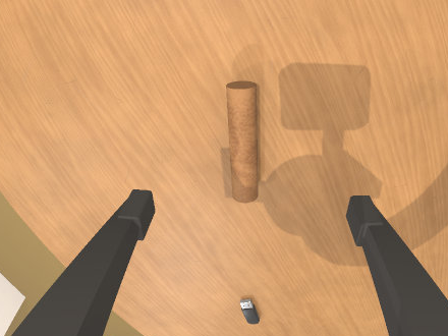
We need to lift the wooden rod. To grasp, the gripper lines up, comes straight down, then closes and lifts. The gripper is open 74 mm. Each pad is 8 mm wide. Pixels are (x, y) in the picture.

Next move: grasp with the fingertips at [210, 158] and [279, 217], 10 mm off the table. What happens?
It slips out as the fingers close.
